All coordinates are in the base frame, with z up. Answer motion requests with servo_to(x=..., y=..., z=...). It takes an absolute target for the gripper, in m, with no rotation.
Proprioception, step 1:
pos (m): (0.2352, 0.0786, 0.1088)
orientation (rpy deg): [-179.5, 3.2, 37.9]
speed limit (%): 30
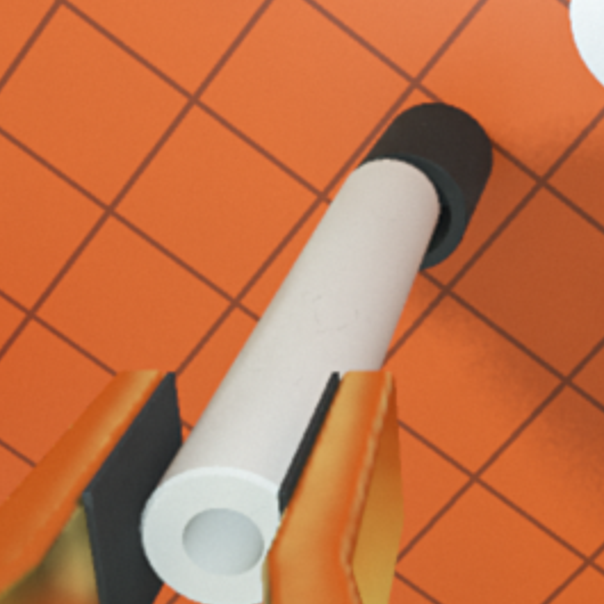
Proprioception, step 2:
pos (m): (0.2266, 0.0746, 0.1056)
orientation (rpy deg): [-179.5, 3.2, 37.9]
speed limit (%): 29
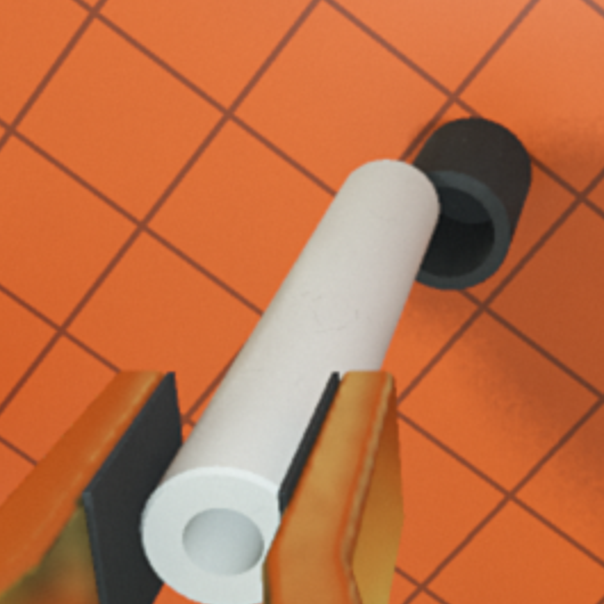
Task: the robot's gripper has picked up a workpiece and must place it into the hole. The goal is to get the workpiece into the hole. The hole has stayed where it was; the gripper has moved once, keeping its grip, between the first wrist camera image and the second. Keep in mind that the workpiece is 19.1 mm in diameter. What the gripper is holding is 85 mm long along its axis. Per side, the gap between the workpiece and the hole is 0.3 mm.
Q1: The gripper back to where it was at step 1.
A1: servo_to(x=0.2352, y=0.0786, z=0.1088)
